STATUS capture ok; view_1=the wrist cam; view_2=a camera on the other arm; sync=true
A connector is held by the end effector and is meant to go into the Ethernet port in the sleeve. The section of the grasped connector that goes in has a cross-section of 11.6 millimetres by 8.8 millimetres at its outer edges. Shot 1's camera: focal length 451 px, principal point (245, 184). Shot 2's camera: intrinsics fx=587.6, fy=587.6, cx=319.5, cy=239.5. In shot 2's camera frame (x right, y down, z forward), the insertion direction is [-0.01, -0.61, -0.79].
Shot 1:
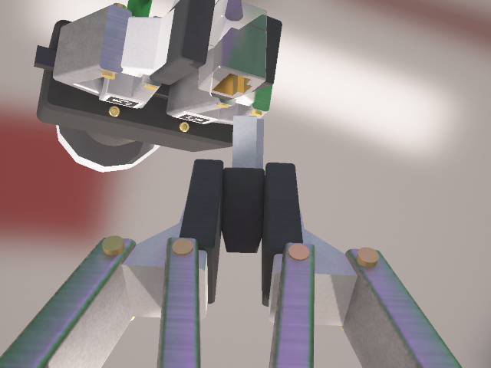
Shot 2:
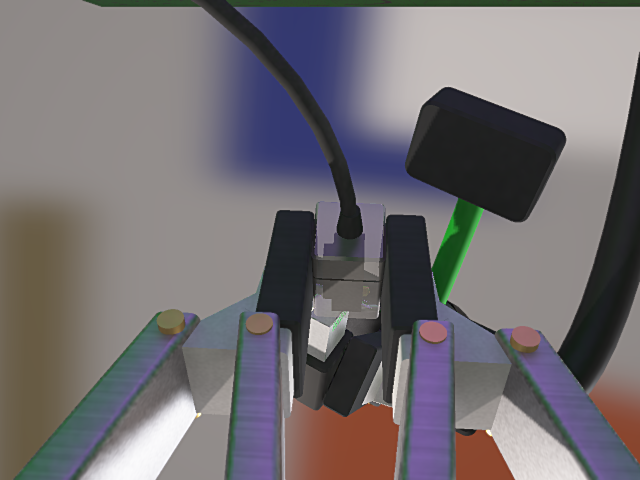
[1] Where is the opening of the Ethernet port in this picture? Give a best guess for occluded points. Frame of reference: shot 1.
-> (231, 85)
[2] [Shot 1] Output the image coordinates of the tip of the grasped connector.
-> (244, 119)
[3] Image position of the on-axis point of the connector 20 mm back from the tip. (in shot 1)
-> (243, 187)
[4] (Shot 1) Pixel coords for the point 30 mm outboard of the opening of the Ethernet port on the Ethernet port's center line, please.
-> (227, 181)
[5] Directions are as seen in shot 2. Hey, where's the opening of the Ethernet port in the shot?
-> (347, 290)
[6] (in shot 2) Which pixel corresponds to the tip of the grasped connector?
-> (330, 307)
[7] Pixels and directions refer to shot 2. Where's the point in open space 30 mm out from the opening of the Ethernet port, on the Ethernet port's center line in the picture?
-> (344, 347)
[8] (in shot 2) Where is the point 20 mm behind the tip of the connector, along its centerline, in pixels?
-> (322, 353)
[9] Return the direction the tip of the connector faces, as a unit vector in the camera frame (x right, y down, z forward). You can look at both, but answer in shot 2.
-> [0.10, -0.74, -0.67]
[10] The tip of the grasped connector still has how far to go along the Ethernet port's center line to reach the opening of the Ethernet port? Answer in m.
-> 0.0106 m
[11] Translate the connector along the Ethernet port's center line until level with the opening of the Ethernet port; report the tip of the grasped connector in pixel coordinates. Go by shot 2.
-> (330, 284)
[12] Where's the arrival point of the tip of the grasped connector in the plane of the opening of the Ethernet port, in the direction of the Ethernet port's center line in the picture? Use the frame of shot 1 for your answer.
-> (245, 86)
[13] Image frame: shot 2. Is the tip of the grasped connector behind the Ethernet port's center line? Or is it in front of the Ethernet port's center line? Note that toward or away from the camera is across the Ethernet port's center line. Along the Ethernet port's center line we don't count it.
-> behind
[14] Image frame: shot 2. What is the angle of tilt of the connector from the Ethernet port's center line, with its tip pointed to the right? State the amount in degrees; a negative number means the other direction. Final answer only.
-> 6
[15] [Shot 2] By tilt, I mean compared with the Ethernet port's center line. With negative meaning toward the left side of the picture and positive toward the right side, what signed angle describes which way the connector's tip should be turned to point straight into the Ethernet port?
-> -6°
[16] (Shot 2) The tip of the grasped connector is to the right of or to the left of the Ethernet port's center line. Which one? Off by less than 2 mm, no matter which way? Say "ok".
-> left
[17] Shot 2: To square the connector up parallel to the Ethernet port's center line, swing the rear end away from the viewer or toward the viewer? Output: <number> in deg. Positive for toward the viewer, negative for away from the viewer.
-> -10
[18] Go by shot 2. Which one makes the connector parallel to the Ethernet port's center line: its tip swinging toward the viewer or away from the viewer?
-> toward
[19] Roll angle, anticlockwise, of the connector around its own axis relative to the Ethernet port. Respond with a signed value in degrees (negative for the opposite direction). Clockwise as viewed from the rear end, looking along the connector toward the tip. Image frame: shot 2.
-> 27
